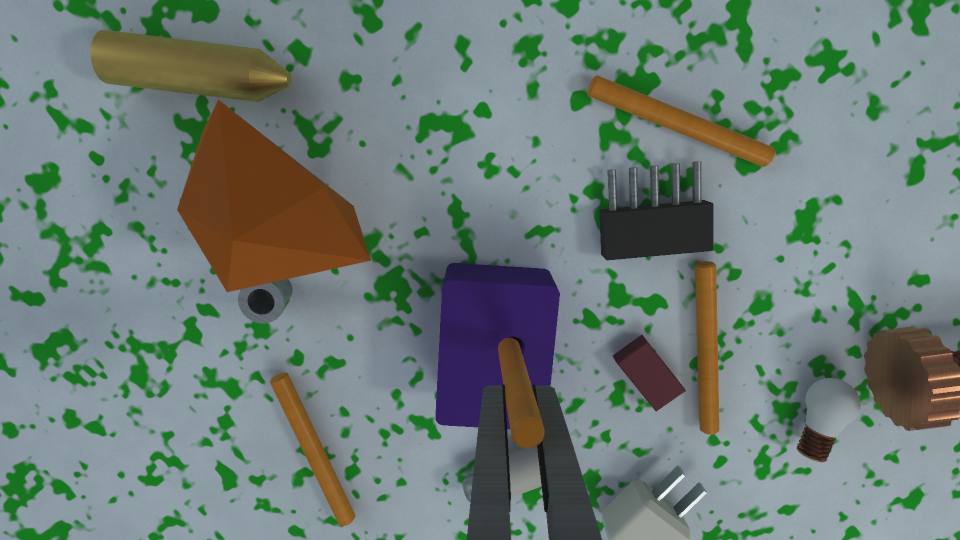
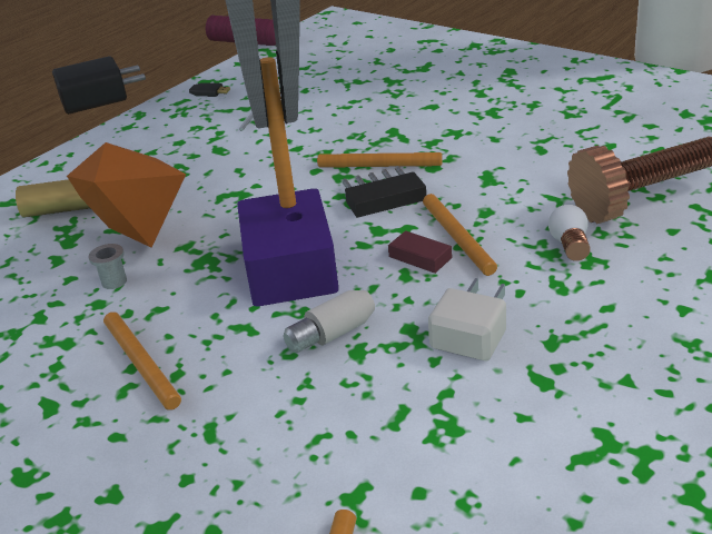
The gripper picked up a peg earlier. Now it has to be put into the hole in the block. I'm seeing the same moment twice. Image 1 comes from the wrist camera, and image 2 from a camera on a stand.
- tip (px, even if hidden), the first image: (508, 347)
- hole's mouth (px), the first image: (512, 347)
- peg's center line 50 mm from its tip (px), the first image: (520, 397)
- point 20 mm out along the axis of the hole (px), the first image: (515, 370)
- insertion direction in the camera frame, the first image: [0.00, -0.24, 0.97]
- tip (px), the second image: (288, 205)
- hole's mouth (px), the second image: (293, 216)
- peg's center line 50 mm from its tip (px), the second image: (273, 108)
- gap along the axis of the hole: 5.3 mm
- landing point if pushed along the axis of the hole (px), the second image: (289, 214)
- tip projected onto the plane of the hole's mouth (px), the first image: (508, 342)
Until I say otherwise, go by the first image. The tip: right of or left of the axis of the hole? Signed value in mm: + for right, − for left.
-1.3
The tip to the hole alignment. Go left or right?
right
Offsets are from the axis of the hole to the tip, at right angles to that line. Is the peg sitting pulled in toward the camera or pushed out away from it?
Pulled in toward the camera, 2.3 mm.
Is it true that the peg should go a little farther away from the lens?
Yes
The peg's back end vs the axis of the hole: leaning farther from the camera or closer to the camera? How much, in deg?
closer, 5.9°
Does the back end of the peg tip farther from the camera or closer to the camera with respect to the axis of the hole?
closer
